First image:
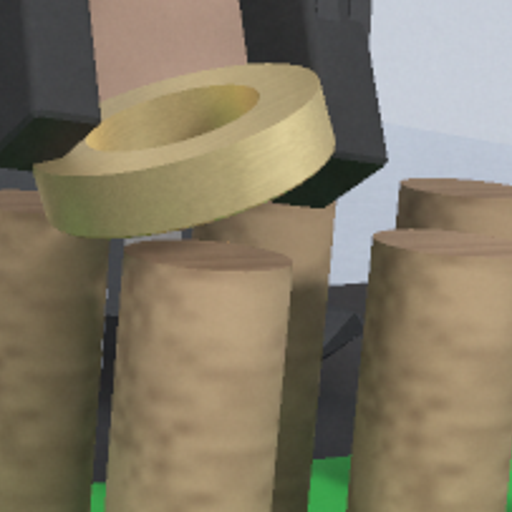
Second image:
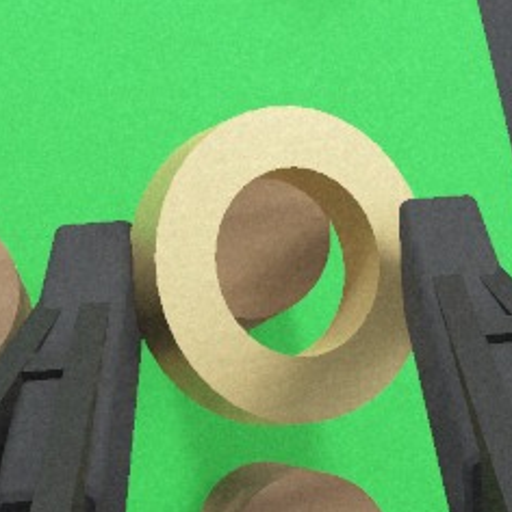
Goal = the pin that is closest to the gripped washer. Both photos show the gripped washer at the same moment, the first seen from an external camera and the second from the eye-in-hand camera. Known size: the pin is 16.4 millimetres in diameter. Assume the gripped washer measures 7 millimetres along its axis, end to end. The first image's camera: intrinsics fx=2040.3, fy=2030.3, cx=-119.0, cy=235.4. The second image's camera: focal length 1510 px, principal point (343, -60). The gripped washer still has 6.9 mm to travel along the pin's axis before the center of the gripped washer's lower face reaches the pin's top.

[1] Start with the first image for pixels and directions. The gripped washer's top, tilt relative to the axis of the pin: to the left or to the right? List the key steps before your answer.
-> Lower end at (189, 179)
10 mm back along its center line: (163, 85)
If it were straight, that would be at (197, 78)
The difference has a component of 33.1 px to the left
At about 10.35 px/mm, that's 33.1 / 10.35 = 3.2 mm
Its top leans asin(3.2 / 10) = 19° that way, so its lower end points to the right
=> Left
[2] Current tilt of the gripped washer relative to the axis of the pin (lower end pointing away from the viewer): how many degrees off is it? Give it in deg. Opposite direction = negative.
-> +11
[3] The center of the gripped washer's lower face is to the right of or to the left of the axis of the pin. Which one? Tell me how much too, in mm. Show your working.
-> Lower end at (189, 179), pin at (207, 255)
Gap along the axis ≈ 6.9 mm
Pushed straight on, it lands at (183, 247)
Its miss has a component of 24.5 px to the left
Scale that way ≈ 10.27 px/mm
Offset = 24.5 / 10.27 = 2.4 mm
=> Left, 2.4 mm
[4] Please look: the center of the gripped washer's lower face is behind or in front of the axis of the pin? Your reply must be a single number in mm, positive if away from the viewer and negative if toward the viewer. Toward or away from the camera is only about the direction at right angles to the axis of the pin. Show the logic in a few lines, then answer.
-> Lower end at (189, 179), pin at (207, 255)
Gap along the axis ≈ 6.9 mm
Pushed straight on, it lands at (183, 247)
Its miss has a component of 5.6 px away from the viewer
Scale that way ≈ 1.75 px/mm
Offset = 5.6 / 1.75 = 3.2 mm
=> +3.2
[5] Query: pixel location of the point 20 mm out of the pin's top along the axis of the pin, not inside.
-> (224, 51)
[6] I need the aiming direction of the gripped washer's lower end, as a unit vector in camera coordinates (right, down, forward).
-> [0.30, 0.91, 0.29]
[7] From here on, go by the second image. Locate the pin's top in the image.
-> (251, 235)
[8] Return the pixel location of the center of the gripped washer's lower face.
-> (266, 267)
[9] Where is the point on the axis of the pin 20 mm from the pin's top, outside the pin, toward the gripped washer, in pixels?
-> (274, 209)
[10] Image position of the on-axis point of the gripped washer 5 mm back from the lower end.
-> (291, 261)
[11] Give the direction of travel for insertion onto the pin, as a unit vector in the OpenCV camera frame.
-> [-0.16, 0.30, 0.94]
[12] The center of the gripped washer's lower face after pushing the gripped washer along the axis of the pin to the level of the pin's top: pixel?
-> (258, 274)
